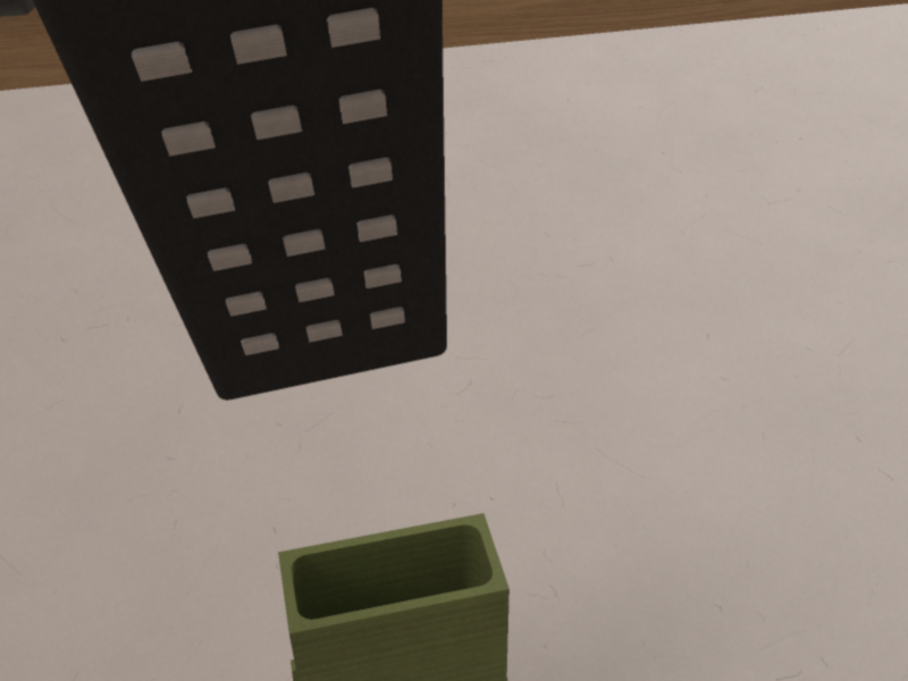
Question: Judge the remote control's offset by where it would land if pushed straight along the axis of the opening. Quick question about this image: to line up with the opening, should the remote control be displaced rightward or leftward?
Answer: It should be displaced rightward.
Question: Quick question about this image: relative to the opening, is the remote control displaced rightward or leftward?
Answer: It's displaced leftward.
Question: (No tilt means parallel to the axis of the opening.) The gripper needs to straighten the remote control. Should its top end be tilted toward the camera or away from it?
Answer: away
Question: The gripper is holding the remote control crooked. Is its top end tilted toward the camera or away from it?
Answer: toward
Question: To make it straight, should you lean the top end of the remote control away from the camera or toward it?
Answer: away
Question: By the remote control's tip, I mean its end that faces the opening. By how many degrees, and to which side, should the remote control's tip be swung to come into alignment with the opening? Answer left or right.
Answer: 2 degrees, left
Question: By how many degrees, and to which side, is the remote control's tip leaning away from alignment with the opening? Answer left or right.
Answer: 2 degrees, right
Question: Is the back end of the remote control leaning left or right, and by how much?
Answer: Left, 2°
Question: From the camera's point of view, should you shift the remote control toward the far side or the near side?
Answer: The far side
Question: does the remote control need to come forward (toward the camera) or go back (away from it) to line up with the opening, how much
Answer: back, 6 mm
